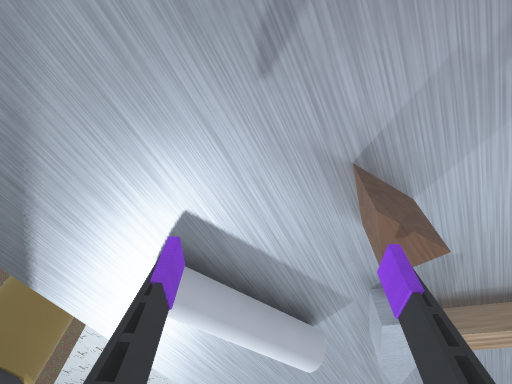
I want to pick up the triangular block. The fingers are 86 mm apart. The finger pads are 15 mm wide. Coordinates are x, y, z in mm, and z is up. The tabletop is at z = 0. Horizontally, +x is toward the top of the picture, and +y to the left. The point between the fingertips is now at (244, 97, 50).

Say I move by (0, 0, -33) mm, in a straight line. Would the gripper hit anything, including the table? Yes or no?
Yes

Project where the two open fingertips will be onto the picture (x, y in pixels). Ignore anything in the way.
(198, 204) and (360, 209)

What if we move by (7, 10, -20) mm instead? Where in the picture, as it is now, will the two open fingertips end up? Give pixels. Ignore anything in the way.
(171, 210) and (351, 216)

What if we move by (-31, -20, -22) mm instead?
(235, 261) and (389, 266)

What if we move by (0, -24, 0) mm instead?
(237, 253) and (438, 260)
